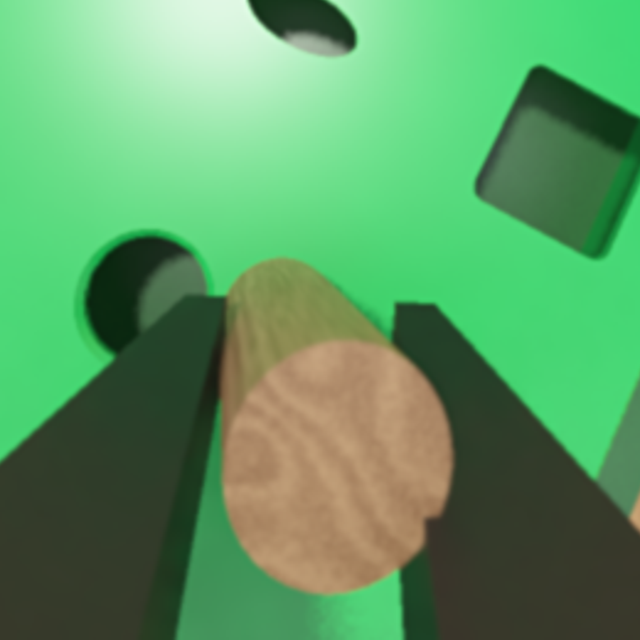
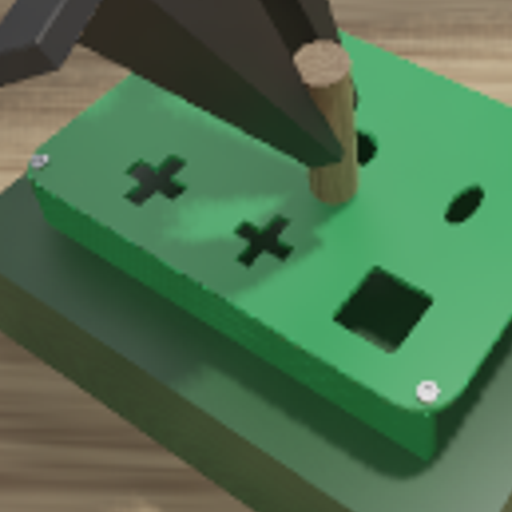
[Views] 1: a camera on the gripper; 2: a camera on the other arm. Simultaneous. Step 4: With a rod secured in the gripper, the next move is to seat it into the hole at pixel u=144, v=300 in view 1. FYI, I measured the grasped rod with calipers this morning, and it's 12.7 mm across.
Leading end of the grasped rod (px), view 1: x=279, y=319
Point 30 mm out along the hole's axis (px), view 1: x=64, y=371
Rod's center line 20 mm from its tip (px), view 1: x=296, y=358
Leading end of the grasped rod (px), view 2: x=334, y=182
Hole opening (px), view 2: x=350, y=147
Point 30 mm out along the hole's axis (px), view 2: x=343, y=65
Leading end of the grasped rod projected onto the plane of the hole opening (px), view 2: x=335, y=190
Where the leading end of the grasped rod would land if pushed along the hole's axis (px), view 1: x=280, y=313

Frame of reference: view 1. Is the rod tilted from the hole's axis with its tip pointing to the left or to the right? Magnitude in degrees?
7 degrees left

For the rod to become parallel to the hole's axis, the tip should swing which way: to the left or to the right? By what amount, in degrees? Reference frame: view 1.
7 degrees right

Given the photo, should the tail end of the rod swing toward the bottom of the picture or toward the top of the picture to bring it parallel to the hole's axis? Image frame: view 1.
Down

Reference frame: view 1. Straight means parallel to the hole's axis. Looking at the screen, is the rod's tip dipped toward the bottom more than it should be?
Yes

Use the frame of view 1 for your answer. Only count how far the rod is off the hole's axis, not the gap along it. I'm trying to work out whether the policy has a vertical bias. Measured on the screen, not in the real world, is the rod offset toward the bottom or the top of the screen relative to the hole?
Bottom

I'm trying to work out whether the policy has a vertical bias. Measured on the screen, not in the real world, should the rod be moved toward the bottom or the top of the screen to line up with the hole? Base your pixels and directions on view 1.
Top

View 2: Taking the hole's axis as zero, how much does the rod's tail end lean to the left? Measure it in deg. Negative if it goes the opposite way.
0
